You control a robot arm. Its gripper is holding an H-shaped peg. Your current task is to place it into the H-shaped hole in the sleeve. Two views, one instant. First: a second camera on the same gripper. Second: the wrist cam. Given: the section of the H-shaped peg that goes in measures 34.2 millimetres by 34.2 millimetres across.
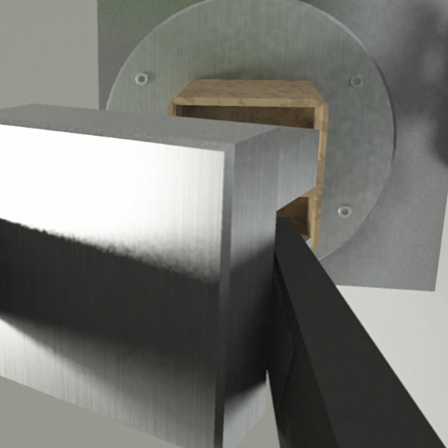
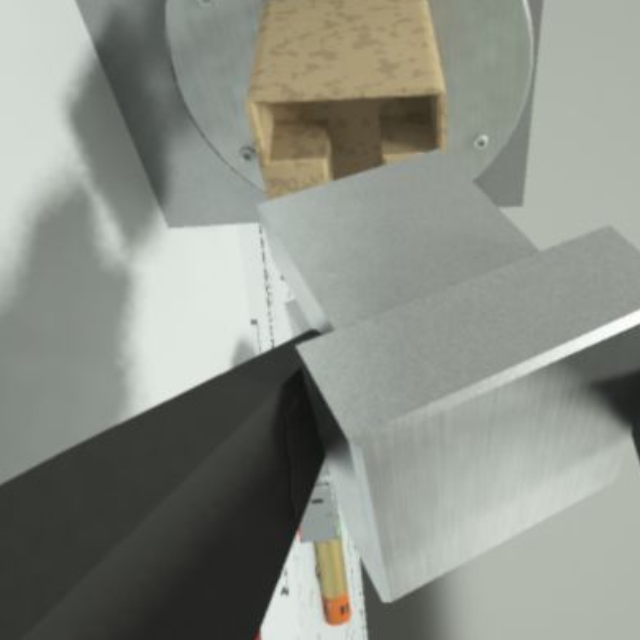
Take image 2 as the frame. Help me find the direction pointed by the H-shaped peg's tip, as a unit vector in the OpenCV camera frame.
[-0.50, -0.68, 0.54]
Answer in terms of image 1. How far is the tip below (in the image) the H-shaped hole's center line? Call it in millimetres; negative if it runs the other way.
-0.3
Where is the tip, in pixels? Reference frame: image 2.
(360, 248)
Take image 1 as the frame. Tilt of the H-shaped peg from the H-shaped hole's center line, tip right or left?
right
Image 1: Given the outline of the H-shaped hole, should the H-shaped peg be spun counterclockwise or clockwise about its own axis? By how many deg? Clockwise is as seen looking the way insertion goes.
0.0 degrees
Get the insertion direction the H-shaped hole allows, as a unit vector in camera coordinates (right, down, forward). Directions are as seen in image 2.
[-0.11, -0.77, 0.63]
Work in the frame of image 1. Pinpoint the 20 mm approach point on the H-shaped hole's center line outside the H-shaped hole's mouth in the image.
(241, 196)
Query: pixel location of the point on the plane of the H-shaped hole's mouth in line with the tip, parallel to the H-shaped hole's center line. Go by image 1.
(242, 174)
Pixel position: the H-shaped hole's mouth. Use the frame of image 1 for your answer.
(243, 175)
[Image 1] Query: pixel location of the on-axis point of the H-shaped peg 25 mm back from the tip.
(184, 227)
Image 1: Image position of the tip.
(240, 198)
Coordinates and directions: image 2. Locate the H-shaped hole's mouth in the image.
(356, 179)
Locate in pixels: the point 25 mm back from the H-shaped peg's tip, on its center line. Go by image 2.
(420, 331)
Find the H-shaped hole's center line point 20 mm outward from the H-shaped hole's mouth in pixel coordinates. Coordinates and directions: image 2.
(358, 239)
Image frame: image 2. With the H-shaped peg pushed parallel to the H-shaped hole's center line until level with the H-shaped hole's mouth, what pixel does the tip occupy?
(358, 180)
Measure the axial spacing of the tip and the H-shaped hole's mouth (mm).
22.4
